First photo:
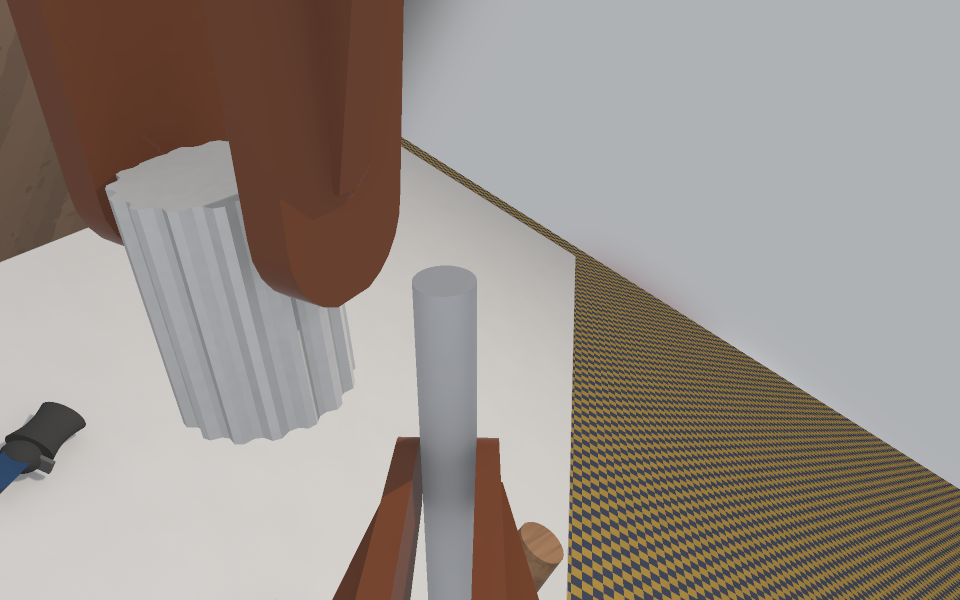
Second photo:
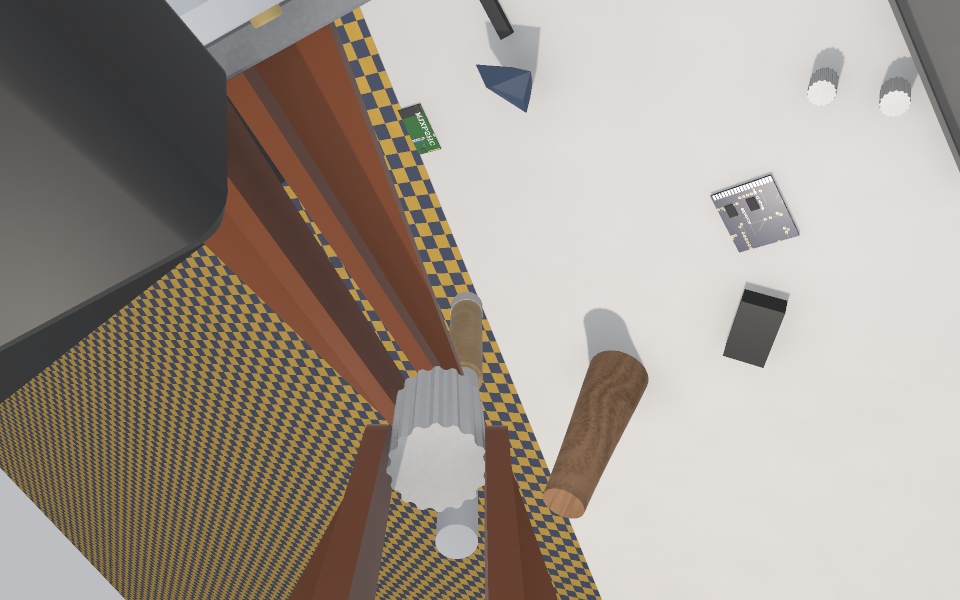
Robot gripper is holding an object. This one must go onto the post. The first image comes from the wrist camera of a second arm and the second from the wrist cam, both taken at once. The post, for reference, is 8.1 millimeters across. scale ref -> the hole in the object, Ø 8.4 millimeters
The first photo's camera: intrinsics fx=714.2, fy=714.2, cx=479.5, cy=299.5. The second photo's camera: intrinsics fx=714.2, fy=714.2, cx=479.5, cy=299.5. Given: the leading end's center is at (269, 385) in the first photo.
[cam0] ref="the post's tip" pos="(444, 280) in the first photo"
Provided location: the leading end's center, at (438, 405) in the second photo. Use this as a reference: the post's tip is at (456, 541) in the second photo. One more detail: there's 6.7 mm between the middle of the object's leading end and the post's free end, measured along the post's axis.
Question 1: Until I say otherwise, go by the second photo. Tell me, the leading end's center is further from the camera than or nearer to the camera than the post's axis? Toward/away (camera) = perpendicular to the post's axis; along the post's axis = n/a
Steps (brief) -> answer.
The second photo: leading end at (438, 405), post at (456, 541)
The first photo: leading end at (269, 385), post at (444, 280)
Let g be the gap along the axis, d the offset away from the second photo's camera, and s the offset to the right in the second photo
s ≈ -4.7 mm
In the second photo it looks -21.1 mm out along the axis: 0.64 g + 0.77 d + 0.02 s = -21.1
In the first photo it looks -8.4 mm out along the axis: 0.88 g + 0.4 d + 0.27 s = -8.4
Solving: g = 6.9 mm, d = -33.0 mm
Final answer: nearer
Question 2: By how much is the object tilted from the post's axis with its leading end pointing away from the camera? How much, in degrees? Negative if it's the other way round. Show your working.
Leading end at (438, 405)
10 mm back along its center line: (438, 436)
If it were straight, that would be at (435, 438)
The difference has a component of 1.7 px nearer to the camera
At about 5.73 px/mm, that's 1.7 / 5.73 = 0.3 mm
Its back end leans asin(0.3 / 10) = 2° that way, so its leading end points further from the camera
Final answer: 2
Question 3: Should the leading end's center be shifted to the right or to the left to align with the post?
right
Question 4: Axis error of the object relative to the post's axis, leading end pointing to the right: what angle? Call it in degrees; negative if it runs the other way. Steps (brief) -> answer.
Leading end at (438, 405)
10 mm back along its center line: (438, 436)
If it were straight, that would be at (435, 438)
The difference has a component of 2.7 px to the right
At about 6.61 px/mm, that's 2.7 / 6.61 = 0.4 mm
Its back end leans asin(0.4 / 10) = 2° that way, so its leading end points to the left
Final answer: -2
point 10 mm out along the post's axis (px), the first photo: (442, 205)
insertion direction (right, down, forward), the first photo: [0.00, 0.86, 0.51]
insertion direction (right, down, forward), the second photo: [0.00, -0.35, 0.94]
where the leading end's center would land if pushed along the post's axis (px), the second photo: (440, 386)
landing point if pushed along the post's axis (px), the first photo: (280, 447)
